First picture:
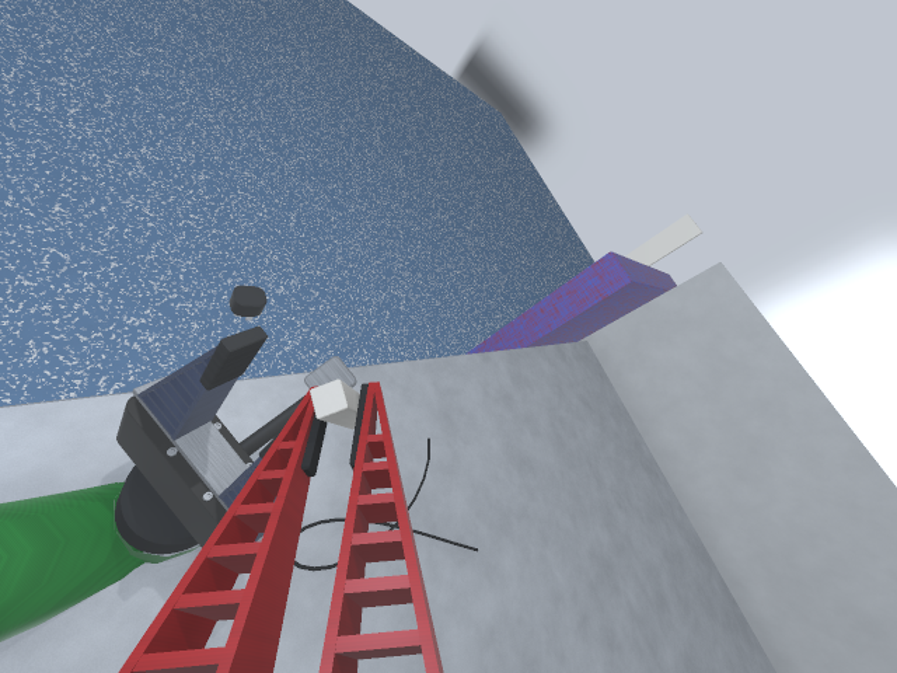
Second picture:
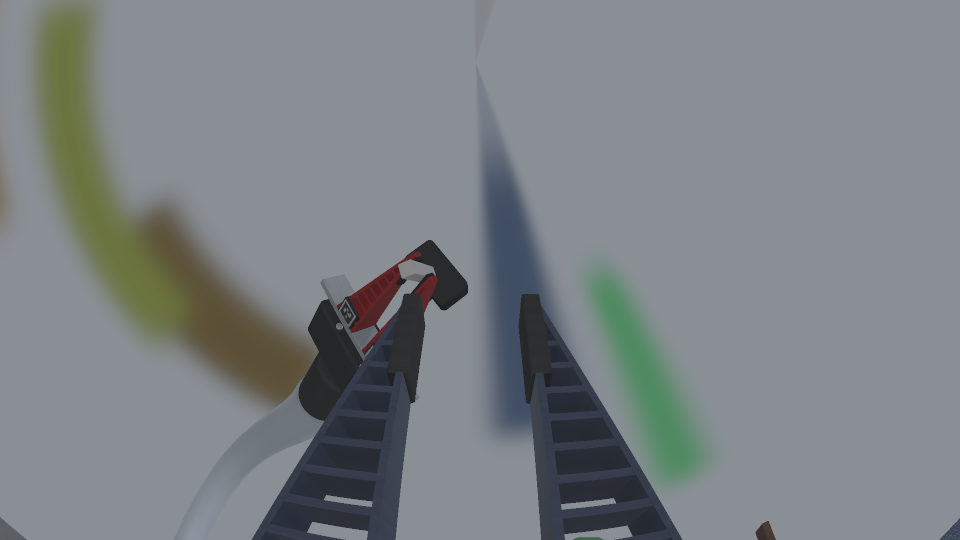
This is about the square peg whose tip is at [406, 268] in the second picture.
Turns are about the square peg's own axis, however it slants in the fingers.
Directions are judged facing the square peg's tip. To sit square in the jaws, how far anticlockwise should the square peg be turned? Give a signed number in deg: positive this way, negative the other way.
17.0

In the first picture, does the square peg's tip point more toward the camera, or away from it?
away

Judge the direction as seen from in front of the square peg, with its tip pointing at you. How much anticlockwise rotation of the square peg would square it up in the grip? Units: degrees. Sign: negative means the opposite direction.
17.0

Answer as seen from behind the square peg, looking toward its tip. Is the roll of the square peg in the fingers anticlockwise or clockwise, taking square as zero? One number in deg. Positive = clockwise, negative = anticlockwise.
-17.0

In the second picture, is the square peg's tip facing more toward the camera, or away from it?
toward
